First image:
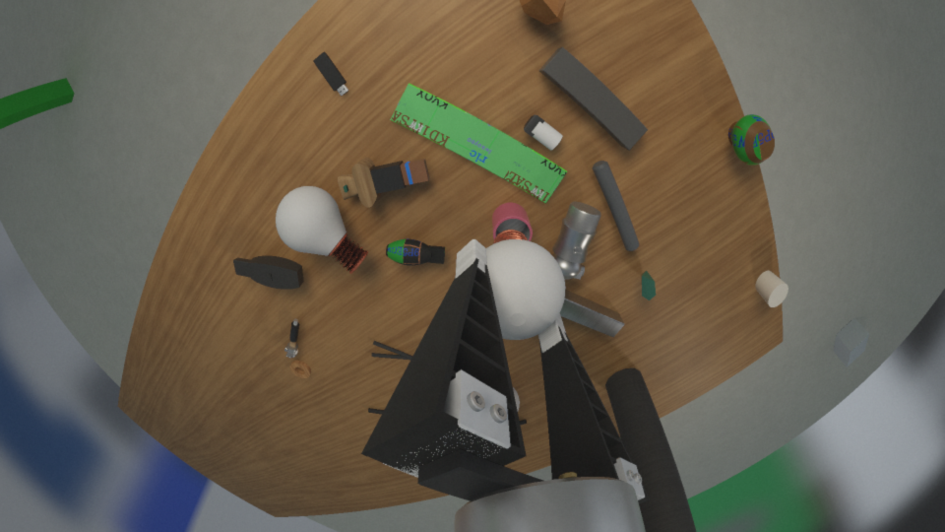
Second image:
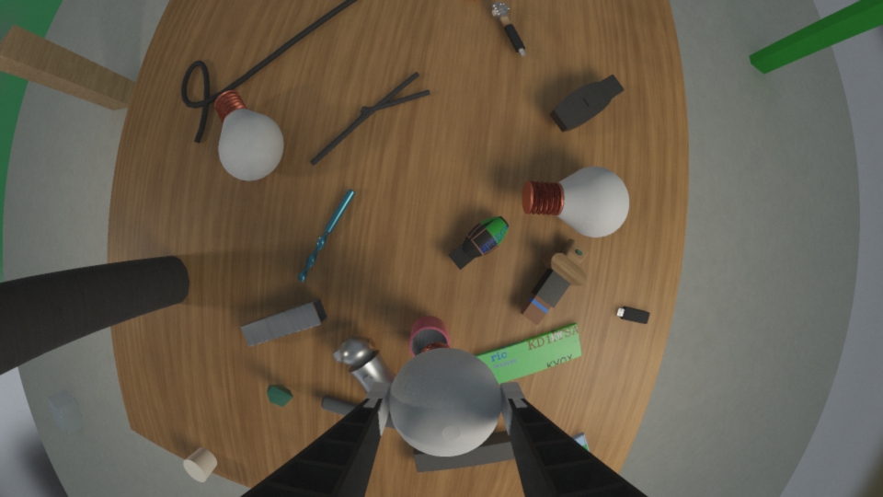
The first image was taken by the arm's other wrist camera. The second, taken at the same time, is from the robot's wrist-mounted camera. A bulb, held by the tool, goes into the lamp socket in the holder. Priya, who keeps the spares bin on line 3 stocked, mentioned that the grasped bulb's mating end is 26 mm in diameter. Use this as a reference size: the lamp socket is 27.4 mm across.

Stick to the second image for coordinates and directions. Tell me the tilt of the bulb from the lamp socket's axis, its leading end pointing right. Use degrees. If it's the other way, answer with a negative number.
-3
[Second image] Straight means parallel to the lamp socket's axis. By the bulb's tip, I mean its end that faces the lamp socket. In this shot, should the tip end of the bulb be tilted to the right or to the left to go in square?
It should be tilted to the right.
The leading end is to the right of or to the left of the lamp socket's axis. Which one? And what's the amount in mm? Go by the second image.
right, 5.2 mm
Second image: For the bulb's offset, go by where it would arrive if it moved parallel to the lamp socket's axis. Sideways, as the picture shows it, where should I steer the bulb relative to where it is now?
Further left
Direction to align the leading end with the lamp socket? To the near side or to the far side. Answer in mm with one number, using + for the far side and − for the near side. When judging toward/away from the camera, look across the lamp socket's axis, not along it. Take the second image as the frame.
-0.1
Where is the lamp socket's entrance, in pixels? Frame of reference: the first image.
(512, 234)
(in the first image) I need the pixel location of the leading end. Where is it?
(510, 245)
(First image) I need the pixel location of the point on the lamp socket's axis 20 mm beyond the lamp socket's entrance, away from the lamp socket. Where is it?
(515, 246)
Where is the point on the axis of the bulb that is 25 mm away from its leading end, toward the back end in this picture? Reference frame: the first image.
(512, 261)
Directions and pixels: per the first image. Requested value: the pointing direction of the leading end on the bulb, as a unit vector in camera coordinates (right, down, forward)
[0.07, -0.48, 0.87]
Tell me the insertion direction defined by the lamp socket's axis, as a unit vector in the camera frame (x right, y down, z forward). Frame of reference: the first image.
[0.03, -0.51, 0.86]
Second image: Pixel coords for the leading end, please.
(437, 359)
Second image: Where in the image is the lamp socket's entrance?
(429, 346)
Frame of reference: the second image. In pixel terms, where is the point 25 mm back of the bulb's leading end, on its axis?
(440, 374)
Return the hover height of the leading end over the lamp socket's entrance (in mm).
25.8 mm
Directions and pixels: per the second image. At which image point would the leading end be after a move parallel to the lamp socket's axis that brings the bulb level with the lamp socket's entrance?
(436, 346)
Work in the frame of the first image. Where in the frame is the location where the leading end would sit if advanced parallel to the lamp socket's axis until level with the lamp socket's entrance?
(508, 230)
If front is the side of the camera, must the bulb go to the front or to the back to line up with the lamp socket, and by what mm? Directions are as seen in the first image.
To the back, 4.3 mm.
